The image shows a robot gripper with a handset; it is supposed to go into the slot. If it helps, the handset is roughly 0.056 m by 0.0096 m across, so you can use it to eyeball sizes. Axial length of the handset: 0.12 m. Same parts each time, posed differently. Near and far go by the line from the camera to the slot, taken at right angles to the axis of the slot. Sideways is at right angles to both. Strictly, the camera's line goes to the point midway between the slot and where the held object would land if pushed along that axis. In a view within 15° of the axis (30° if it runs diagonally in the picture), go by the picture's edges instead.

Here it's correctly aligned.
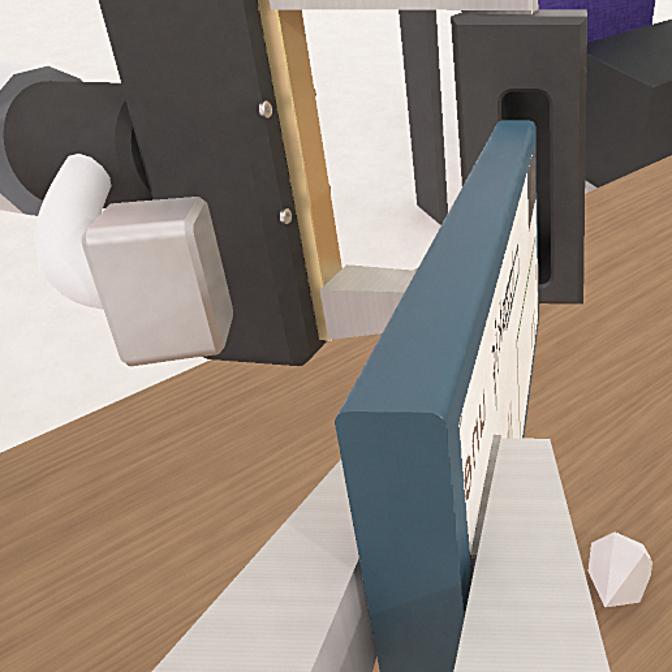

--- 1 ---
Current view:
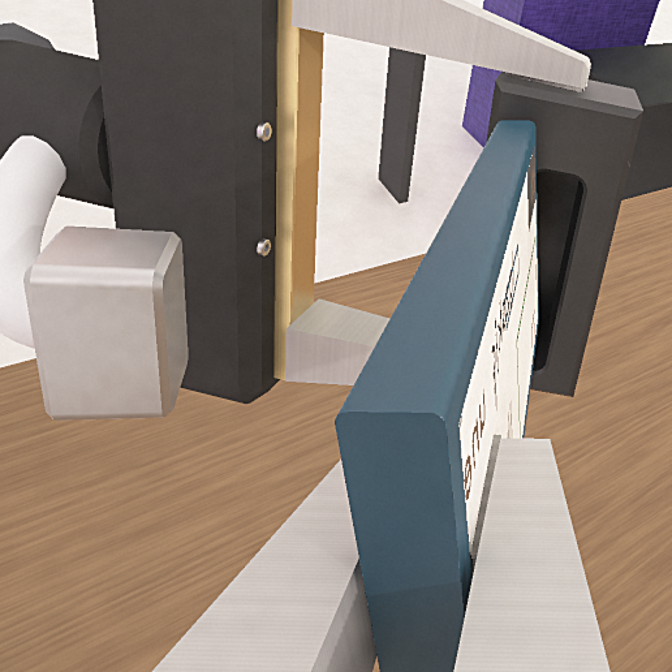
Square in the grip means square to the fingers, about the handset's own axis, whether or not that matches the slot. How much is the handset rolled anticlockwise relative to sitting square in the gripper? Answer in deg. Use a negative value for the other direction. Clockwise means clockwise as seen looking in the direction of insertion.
0

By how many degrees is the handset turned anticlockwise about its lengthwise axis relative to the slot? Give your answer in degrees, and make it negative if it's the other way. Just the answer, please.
+11

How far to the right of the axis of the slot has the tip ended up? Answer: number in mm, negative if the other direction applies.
-7.7
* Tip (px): (519, 228)

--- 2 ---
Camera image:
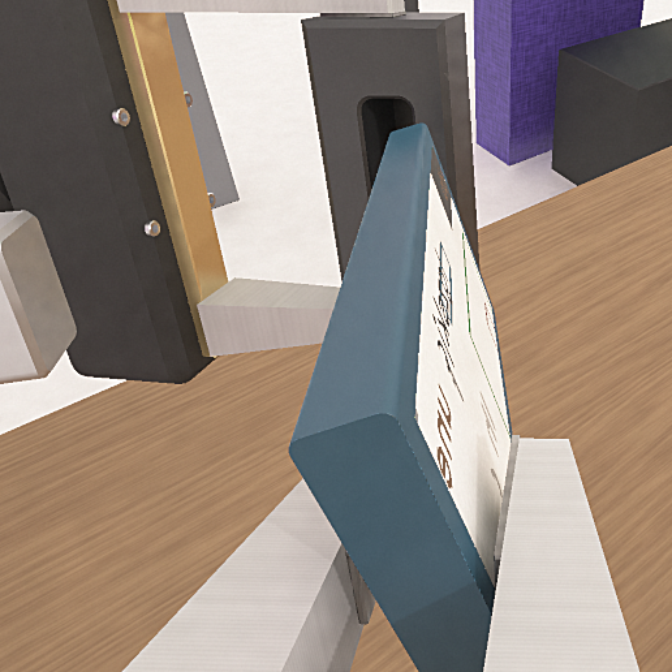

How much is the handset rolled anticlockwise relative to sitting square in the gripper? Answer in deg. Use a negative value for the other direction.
+15

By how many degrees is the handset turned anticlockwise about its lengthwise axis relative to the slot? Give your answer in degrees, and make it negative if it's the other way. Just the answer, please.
+15

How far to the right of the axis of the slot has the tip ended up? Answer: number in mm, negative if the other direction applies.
+17.5
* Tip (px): (445, 230)

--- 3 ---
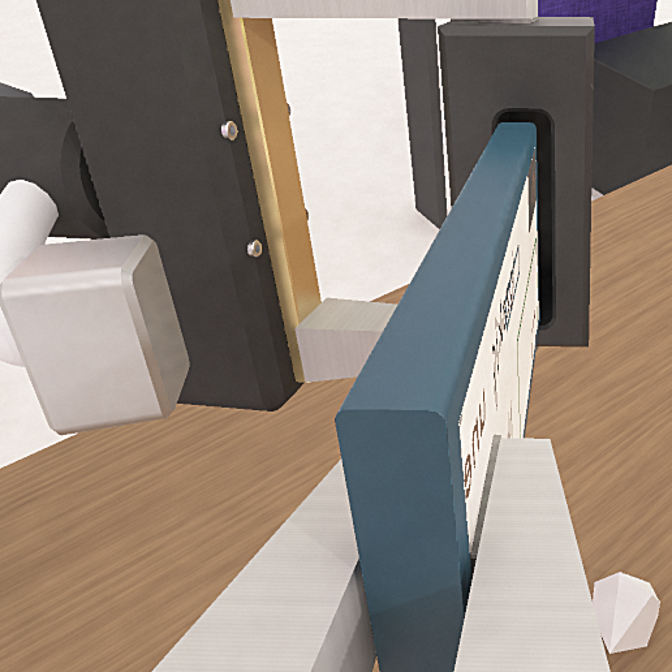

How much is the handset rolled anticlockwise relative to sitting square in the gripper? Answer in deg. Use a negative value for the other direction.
0

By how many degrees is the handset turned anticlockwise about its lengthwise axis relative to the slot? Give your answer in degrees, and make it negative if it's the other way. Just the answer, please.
0

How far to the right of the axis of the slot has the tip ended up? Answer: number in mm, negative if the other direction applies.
-1.4
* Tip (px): (519, 230)

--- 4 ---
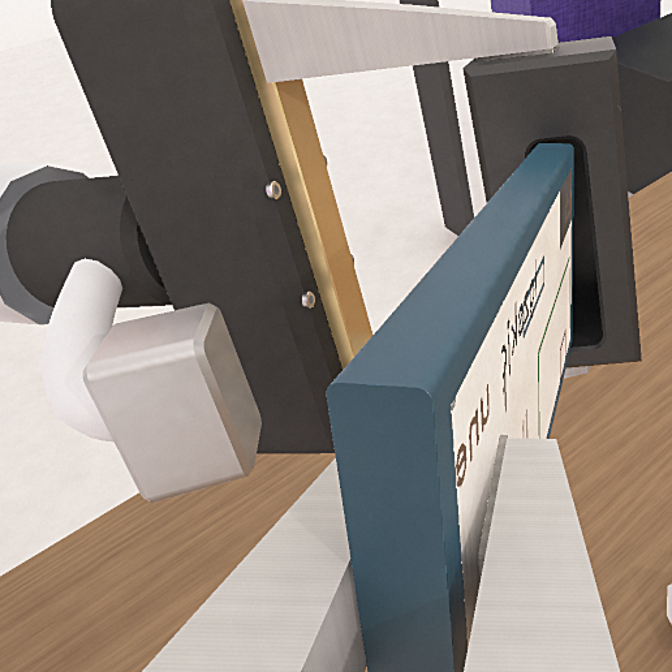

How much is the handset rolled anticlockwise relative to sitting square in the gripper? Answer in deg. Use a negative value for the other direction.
0

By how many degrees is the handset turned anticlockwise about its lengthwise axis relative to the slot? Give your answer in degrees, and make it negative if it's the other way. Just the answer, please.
-7

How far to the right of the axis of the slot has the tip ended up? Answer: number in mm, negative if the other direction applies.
-3.5
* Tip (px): (555, 249)

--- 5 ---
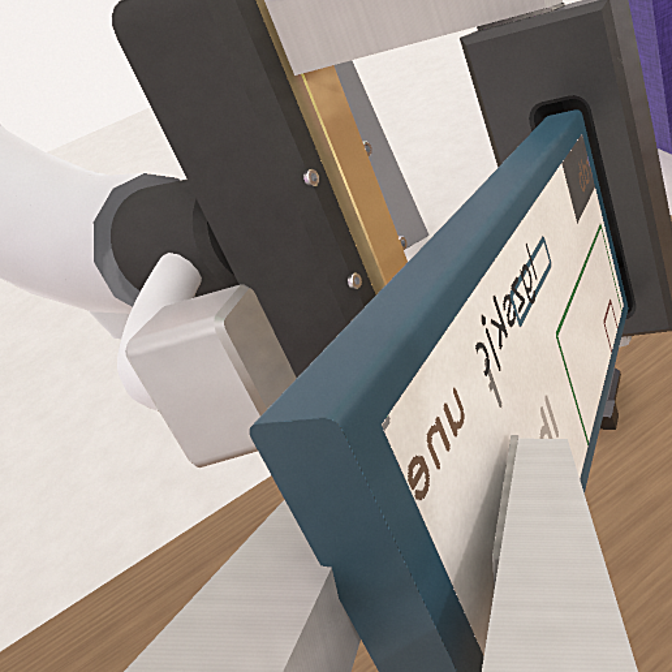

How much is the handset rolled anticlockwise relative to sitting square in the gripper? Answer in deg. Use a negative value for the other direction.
+14

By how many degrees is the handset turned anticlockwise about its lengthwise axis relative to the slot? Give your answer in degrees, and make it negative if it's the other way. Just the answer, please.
0

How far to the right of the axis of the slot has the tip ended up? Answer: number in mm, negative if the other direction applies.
+1.0
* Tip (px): (588, 220)

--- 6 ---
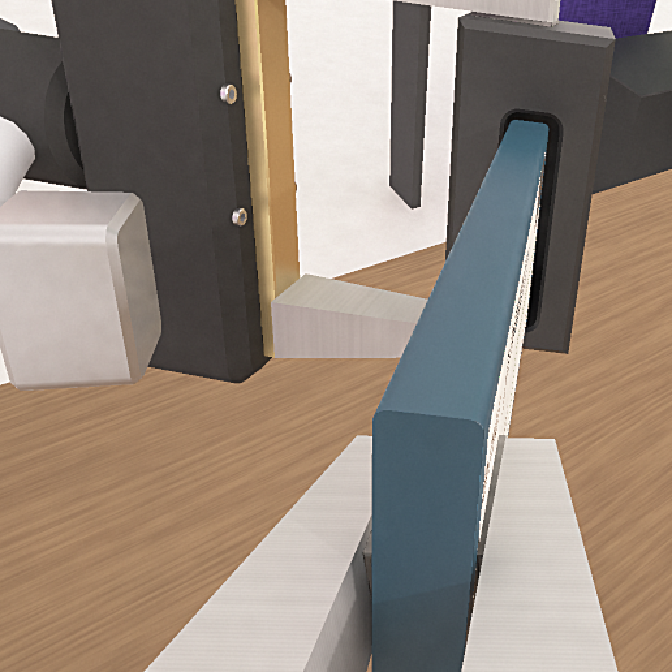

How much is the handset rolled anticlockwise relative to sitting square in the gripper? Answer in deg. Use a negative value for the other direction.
-7

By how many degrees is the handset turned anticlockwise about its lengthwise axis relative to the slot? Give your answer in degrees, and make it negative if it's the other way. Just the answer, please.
0

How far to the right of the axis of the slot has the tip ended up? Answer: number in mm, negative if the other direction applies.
-0.7
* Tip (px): (518, 228)

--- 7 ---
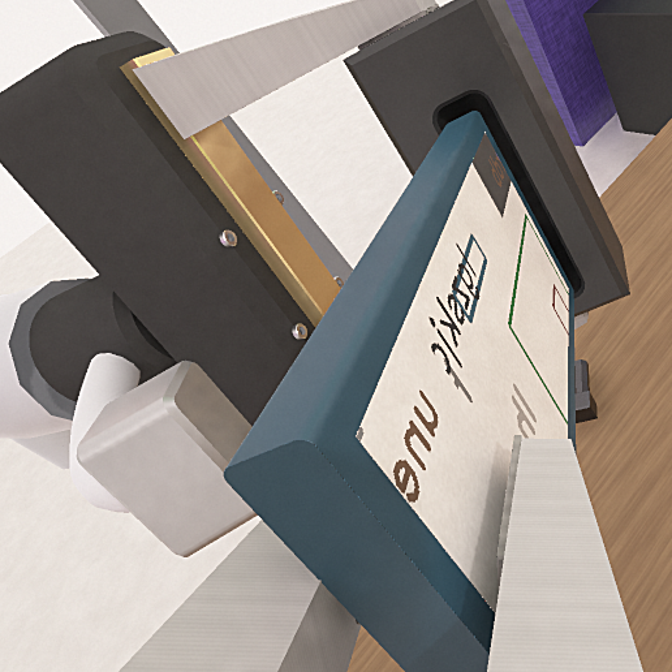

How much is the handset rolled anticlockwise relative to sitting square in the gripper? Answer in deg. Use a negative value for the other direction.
+25

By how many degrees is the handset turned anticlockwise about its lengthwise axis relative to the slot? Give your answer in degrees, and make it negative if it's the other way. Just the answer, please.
0

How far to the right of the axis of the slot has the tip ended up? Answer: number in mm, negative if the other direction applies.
+0.4
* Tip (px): (513, 215)
